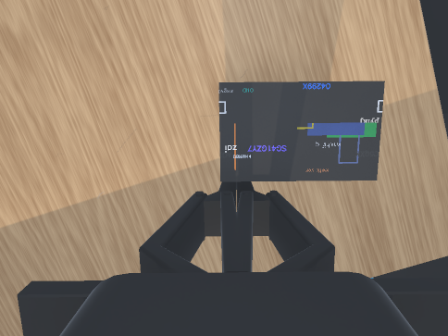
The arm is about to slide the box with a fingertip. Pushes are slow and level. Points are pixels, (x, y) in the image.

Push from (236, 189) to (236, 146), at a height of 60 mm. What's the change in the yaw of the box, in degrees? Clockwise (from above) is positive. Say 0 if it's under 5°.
20
